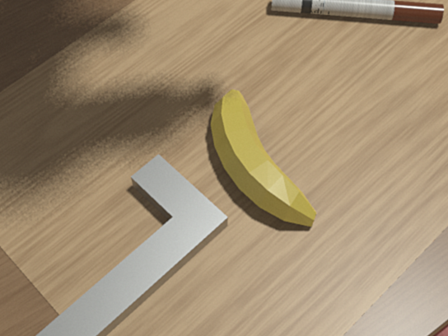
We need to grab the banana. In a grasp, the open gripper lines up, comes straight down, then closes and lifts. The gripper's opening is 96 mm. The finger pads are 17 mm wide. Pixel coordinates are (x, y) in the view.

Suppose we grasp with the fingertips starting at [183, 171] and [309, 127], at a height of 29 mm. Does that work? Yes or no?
No
